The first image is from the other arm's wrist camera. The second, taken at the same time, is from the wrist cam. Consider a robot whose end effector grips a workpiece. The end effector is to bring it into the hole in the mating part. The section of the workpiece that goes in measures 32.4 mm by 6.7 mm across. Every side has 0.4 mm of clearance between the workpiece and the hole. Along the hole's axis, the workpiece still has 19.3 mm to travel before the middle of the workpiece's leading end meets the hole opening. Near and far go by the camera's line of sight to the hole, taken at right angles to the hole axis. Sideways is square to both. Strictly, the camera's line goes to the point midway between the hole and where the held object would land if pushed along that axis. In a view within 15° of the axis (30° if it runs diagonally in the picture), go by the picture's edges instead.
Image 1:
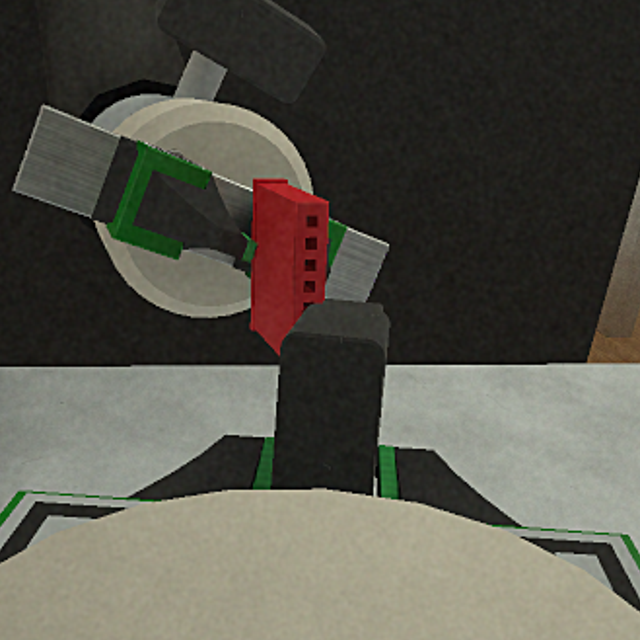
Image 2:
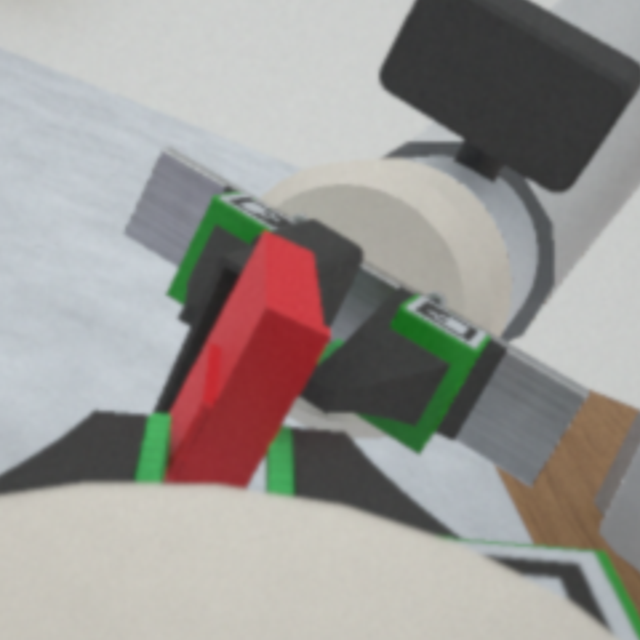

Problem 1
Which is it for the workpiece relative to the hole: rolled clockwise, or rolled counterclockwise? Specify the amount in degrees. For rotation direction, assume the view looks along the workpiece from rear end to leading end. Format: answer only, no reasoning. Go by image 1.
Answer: Clockwise, 2.6°
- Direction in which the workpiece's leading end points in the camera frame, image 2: [0.02, -0.28, 0.96]
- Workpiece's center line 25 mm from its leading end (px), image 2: (225, 445)
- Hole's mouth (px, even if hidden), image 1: (344, 404)
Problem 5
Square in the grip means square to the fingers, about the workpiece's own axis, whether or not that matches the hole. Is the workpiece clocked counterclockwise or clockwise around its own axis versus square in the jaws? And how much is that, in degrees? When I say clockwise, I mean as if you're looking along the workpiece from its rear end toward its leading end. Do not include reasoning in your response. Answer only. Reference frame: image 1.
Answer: Clockwise, 21.2°
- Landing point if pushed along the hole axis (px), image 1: (293, 305)
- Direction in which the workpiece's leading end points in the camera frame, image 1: [0.38, 0.28, -0.88]
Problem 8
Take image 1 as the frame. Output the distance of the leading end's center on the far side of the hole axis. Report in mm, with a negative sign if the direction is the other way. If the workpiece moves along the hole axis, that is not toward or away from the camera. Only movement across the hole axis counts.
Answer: -11
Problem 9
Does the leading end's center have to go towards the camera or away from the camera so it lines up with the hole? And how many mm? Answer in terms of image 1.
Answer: Away, 11 mm
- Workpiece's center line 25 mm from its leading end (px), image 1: (270, 257)
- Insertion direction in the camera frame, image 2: [0.48, -0.13, 0.87]
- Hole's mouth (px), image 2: (203, 368)
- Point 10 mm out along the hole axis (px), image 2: (168, 386)
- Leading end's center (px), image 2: (232, 348)
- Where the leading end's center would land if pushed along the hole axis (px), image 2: (297, 316)
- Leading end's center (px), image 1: (309, 286)
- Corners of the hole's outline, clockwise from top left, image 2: (224, 265), (264, 291), (183, 466), (148, 439)
